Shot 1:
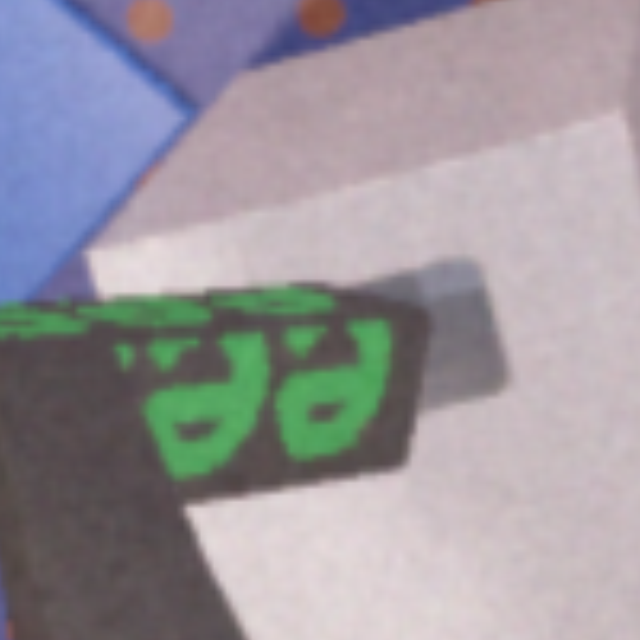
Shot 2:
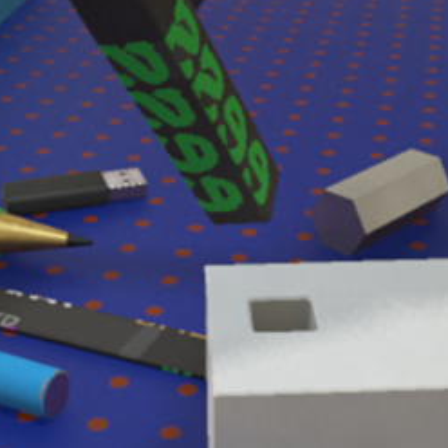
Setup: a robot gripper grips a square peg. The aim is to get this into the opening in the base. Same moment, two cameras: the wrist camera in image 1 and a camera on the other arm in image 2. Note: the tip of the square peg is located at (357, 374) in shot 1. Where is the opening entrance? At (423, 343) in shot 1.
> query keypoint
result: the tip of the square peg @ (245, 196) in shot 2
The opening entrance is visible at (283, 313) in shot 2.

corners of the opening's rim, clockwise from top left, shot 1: (332, 292), (476, 256), (513, 393), (370, 426)
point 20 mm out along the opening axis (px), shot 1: (375, 464)
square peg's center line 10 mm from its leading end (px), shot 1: (240, 389)
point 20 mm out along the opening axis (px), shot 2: (285, 198)
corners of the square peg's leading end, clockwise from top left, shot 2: (221, 172), (280, 168), (271, 222), (210, 225)
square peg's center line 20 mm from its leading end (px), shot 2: (198, 115)
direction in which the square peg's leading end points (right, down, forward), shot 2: [0.34, 0.56, 0.75]
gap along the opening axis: 20 mm
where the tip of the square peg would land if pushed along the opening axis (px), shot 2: (245, 313)
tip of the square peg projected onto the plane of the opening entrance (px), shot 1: (408, 261)
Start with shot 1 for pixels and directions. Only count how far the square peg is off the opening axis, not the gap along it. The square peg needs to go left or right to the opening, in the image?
Right
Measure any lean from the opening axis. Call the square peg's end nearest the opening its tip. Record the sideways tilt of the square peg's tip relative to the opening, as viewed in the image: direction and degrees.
Right, 34°
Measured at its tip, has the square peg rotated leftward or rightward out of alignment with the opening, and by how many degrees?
Rightward, 34°
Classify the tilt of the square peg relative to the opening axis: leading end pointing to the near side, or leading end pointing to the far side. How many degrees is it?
2° to the far side
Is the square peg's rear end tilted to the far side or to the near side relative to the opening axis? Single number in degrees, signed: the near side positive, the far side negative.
+2
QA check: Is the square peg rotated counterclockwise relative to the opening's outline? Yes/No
No
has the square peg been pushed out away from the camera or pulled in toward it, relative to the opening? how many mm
pulled in toward the camera, 5 mm
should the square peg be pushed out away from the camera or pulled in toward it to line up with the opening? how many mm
pushed out away from the camera, 5 mm
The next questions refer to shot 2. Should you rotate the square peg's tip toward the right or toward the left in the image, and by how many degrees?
Toward the left, 18°
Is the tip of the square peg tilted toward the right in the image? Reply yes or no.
yes
